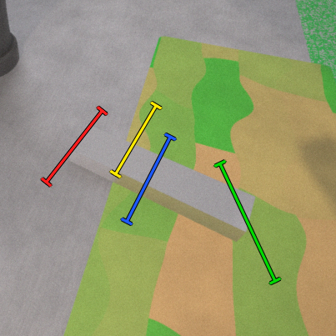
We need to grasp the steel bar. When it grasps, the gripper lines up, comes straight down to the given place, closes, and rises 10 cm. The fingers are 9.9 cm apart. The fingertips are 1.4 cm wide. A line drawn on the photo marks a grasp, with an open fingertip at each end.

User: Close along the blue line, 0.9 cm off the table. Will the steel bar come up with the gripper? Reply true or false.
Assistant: true
